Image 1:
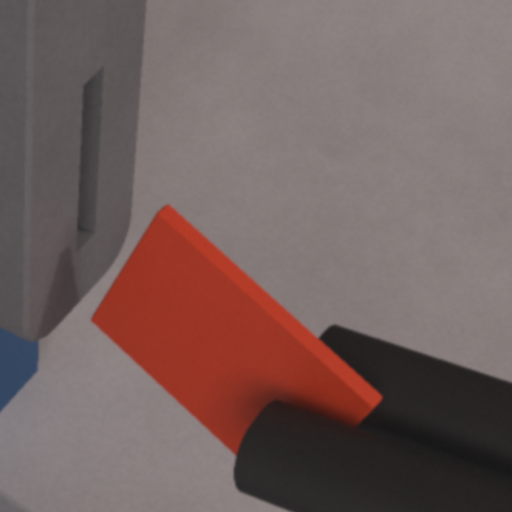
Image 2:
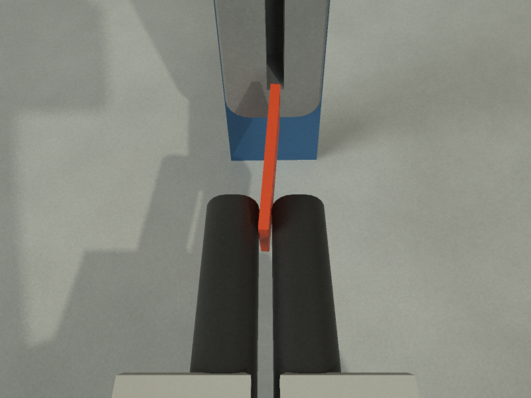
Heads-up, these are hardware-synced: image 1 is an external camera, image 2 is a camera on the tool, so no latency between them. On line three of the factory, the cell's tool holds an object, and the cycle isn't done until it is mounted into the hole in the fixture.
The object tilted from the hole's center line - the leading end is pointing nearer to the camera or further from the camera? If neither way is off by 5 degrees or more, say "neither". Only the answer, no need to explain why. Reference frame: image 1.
nearer
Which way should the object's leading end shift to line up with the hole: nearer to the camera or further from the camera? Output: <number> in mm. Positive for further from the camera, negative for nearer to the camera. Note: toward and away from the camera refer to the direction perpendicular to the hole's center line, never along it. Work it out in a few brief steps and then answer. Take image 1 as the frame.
Image 1: leading end at (127, 263), hole at (89, 162)
Image 2: leading end at (275, 107), hole at (275, 46)
Let g be the gap along the axis, d the offset away from image 1's camera, and s the offset downward in image 1
s ≈ 8.7 mm
In image 1 it looks 9.0 mm out along the axis: 0.92 g + 0.38 d - 0.01 s = 9.0
In image 2 it looks -0.1 mm across the axis (right is positive): 0.66 d - 0.75 s = -0.1
Solving: g = 5.9 mm, d = 9.7 mm
Answer: -9.7
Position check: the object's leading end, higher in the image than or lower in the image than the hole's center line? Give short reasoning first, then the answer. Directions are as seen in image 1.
Leading end at (127, 263), hole at (89, 162)
Gap along the axis ≈ 5.9 mm
Pushed straight in, it lands at (85, 243)
Its miss has a component of 74.3 px toward the bottom of the picture
Scale that way ≈ 8.58 px/mm
Offset = 74.3 / 8.58 = 8.7 mm
Answer: lower
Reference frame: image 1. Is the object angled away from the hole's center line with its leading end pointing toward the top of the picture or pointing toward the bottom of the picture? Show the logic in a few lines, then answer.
Leading end at (127, 263)
20 mm back along its center line: (253, 379)
If it were straight, that would be at (276, 336)
The difference has a component of 49.8 px toward the bottom of the picture
At about 8.75 px/mm, that's 49.8 / 8.75 = 5.7 mm
Its tail end leans asin(5.7 / 20) = 17° that way, so its leading end points toward the top of the picture
Answer: up
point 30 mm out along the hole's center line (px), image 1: (323, 272)
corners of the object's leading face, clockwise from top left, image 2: (270, 82), (280, 83), (279, 127), (271, 127)
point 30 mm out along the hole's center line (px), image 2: (276, 151)
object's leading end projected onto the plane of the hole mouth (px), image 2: (275, 89)
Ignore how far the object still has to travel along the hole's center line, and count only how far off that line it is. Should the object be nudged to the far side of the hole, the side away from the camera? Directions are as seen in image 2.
No
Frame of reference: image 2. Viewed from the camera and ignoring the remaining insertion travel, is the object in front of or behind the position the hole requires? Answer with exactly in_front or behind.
behind
